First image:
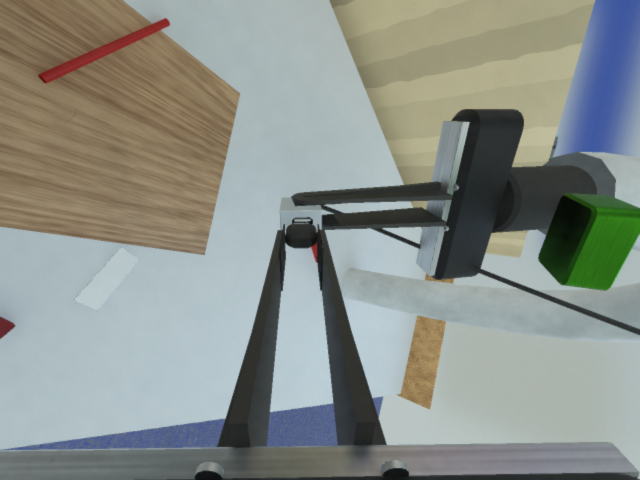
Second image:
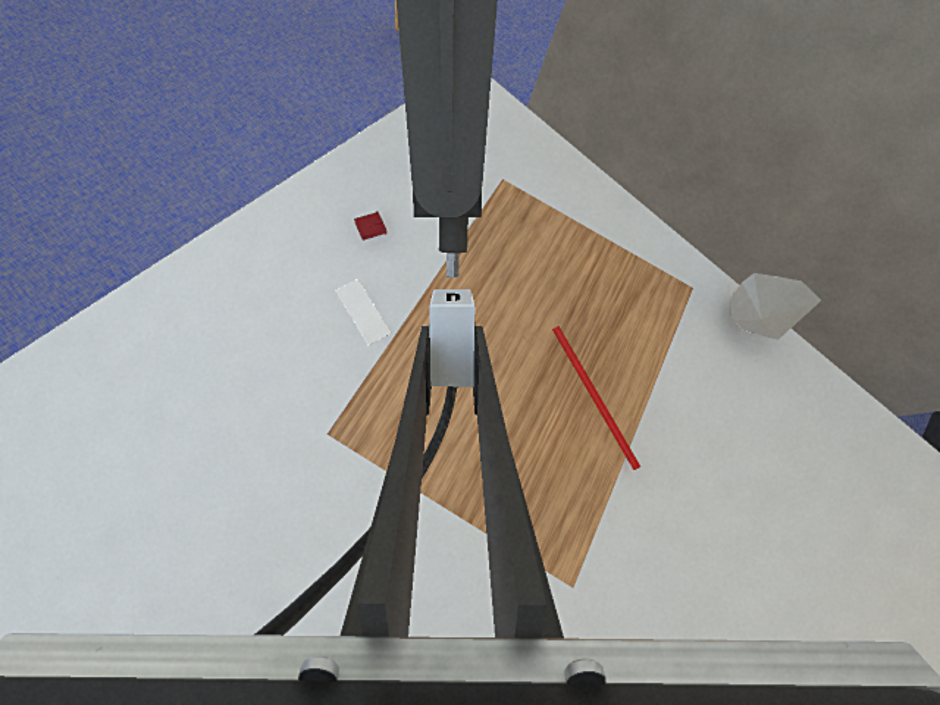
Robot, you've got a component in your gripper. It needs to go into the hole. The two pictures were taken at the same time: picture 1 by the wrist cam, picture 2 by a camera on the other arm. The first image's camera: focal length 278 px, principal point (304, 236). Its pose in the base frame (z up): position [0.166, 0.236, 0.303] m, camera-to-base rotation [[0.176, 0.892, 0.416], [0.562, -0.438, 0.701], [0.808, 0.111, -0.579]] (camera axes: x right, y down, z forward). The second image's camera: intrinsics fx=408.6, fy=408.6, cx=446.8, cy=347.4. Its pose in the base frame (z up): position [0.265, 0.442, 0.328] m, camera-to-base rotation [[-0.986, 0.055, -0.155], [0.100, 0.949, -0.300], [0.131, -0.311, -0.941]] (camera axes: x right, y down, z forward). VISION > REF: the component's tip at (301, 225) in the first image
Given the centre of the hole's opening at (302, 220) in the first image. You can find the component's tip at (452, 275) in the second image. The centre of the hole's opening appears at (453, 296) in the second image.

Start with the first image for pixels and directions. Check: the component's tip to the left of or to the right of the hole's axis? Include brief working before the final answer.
Tip at (301, 225), hole at (302, 220)
Gap along the axis ≈ 8.1 mm
Pushed straight in, it lands at (300, 221)
Its miss has a component of 1.6 px to the left
Scale that way ≈ 1.43 px/mm
Offset = 1.6 / 1.43 = 1.1 mm
Final answer: left
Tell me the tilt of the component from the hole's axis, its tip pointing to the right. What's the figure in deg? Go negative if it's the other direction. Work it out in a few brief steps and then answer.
Tip at (301, 225)
20 mm back along its center line: (301, 237)
If it were straight, that would be at (301, 238)
The difference has a component of 0.6 px to the left
At about 1.64 px/mm, that's 0.6 / 1.64 = 0.4 mm
Its tail end leans asin(0.4 / 20) = 1° that way, so its tip points to the right
Final answer: 1
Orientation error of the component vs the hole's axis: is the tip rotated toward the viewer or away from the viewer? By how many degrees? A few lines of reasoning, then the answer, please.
Tip at (301, 225)
20 mm back along its center line: (301, 237)
If it were straight, that would be at (301, 238)
The difference has a component of 0.6 px toward the viewer
At about 1.49 px/mm, that's 0.6 / 1.49 = 0.4 mm
Its tail end leans asin(0.4 / 20) = 1° that way, so its tip points away from the viewer
Final answer: away, 1°
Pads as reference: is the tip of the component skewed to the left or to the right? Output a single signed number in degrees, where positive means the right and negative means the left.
0
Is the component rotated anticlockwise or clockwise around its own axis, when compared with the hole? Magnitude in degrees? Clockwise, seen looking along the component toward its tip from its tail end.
anticlockwise, 1°
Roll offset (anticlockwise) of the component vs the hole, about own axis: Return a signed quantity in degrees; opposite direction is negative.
1
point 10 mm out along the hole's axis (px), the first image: (302, 226)
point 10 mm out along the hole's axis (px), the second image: (453, 270)
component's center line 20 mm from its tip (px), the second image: (453, 219)
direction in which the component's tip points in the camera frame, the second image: [-0.02, 0.95, 0.31]
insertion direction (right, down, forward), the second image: [0.00, 0.95, 0.32]
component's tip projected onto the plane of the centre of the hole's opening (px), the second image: (452, 296)
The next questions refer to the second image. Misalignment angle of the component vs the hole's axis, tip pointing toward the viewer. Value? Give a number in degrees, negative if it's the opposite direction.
1
